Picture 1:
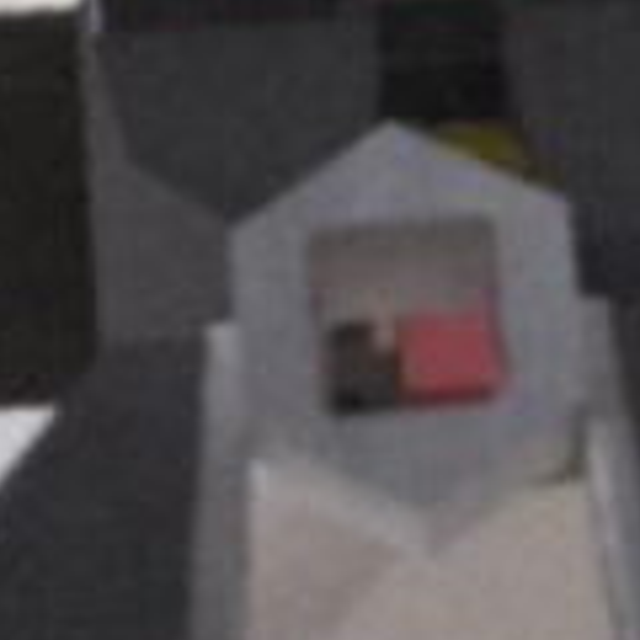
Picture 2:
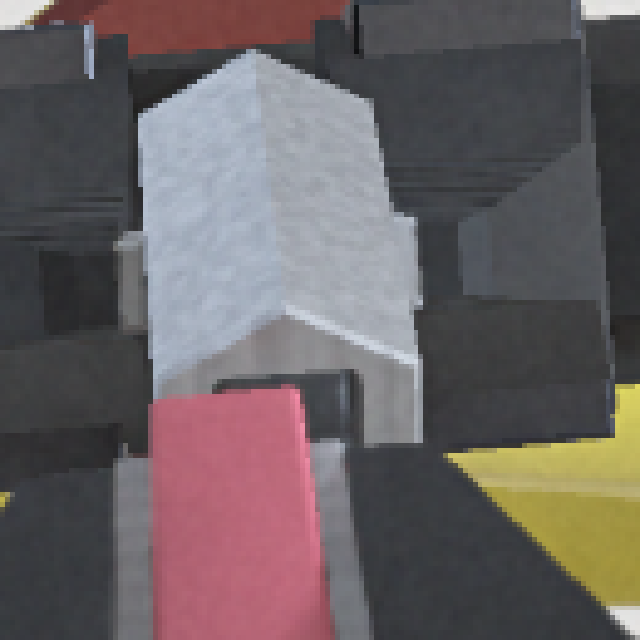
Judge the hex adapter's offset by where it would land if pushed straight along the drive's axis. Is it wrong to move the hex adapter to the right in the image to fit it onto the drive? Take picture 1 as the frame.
No

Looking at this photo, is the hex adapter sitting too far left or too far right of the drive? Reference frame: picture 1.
It's sitting too far left.

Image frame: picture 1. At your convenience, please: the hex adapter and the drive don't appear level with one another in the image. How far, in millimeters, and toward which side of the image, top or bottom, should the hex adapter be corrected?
Toward the top, 2.7 mm

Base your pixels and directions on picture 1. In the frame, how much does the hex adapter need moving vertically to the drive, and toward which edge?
2.7 mm, toward the top edge

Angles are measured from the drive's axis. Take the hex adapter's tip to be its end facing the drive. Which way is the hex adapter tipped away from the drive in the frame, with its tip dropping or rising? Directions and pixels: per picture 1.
dropping

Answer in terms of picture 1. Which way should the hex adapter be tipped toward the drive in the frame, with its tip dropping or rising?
rising
